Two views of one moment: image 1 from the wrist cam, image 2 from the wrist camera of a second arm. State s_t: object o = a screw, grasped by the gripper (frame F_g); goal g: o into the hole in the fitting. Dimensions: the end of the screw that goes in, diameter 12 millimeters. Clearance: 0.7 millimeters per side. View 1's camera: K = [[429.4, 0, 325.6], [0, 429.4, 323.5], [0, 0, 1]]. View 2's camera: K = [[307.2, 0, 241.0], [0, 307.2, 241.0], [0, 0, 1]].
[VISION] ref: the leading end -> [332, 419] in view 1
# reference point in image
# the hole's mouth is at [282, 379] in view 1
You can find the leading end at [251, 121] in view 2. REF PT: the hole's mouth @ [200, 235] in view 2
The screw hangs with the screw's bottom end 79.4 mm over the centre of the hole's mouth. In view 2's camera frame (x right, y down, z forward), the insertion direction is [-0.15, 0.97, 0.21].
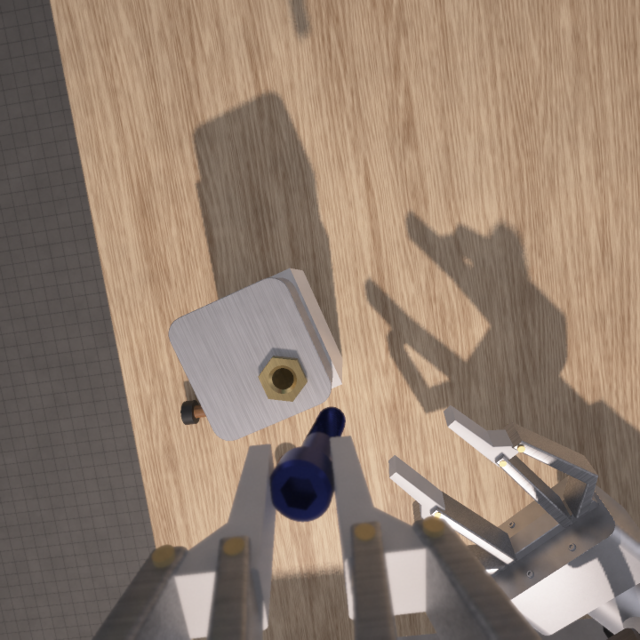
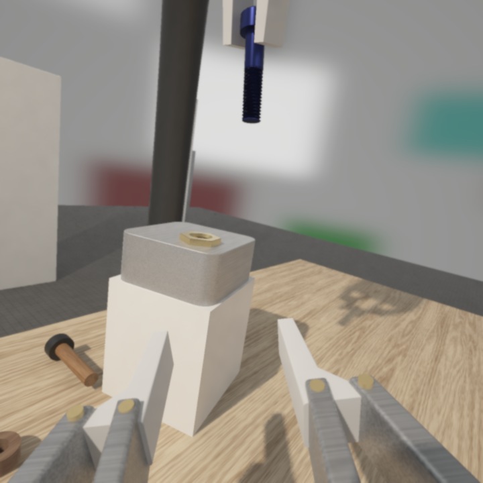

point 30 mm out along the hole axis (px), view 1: [274, 392]
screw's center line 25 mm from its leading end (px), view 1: [321, 443]
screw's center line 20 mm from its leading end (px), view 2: [252, 86]
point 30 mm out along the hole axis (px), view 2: [206, 194]
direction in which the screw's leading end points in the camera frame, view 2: [-0.05, 0.99, 0.13]
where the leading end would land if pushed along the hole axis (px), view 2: [232, 247]
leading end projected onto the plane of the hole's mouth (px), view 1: [335, 376]
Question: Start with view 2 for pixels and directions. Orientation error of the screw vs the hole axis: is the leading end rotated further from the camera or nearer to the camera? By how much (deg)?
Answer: 5° nearer
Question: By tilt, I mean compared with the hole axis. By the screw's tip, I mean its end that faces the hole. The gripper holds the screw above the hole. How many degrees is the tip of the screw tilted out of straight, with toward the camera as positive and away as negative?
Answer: +5°
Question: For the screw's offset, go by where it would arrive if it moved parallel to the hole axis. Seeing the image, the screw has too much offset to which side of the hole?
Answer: The right
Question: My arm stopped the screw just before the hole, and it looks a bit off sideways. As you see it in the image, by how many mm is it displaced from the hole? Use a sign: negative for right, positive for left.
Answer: -23 mm
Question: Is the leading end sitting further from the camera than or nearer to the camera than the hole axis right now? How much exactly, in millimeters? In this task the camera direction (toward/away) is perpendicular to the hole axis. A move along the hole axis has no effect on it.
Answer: 23 mm nearer
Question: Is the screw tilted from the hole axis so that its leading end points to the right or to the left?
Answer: right
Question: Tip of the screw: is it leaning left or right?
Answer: Right.
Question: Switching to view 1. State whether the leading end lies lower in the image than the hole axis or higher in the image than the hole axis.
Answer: higher
